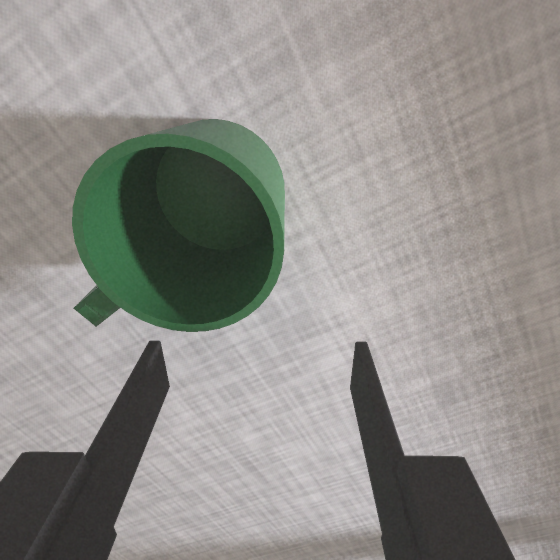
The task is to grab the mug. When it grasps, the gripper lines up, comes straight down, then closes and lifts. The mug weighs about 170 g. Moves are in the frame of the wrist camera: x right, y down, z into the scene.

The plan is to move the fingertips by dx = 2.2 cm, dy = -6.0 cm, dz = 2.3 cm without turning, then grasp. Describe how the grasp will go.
It's held firmly, and lifts cleanly.

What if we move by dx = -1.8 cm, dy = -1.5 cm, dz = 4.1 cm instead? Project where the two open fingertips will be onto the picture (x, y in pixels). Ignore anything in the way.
(155, 314) and (297, 314)

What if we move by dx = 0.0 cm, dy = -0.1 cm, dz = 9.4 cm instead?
(213, 327) and (321, 328)

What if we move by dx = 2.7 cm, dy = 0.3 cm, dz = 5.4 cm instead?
(250, 344) and (383, 345)

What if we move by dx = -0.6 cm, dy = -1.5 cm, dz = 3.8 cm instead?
(178, 315) and (322, 315)

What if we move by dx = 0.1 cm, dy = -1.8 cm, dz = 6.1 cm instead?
(203, 305) and (330, 306)

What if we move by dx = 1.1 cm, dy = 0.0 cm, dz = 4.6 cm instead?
(216, 342) and (354, 343)

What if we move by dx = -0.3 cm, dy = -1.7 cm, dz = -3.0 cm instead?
(122, 330) and (364, 331)

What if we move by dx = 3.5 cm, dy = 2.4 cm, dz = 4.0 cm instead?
(262, 393) and (406, 394)
